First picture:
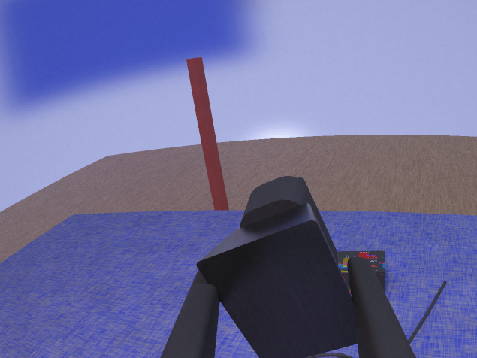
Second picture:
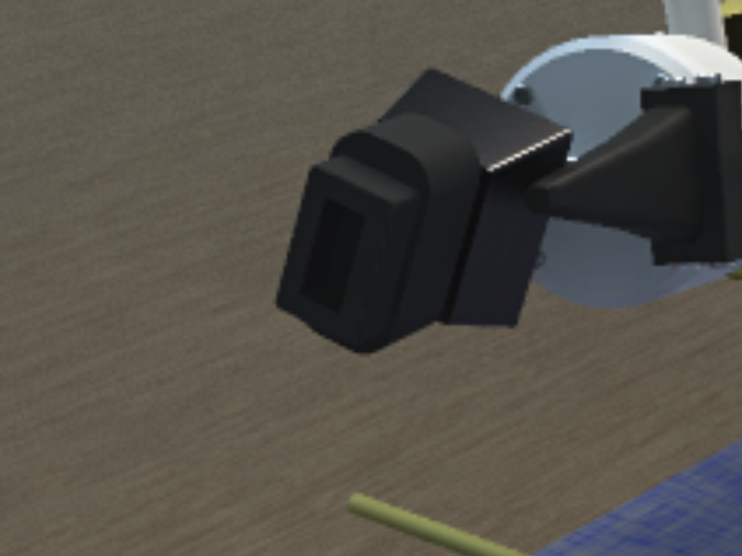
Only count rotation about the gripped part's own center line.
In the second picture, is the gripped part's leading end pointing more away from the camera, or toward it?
Toward
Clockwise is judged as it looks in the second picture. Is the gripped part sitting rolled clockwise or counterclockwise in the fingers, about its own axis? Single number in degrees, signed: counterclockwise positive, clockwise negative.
-25
